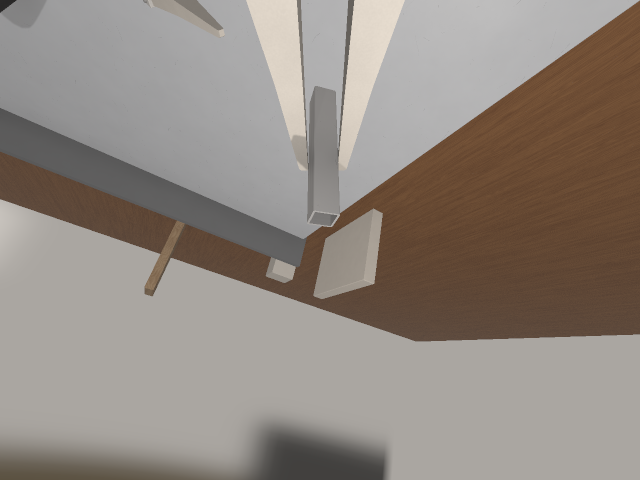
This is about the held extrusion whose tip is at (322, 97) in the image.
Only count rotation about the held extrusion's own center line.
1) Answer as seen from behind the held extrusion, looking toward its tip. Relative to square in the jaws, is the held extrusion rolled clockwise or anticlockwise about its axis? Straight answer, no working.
Clockwise
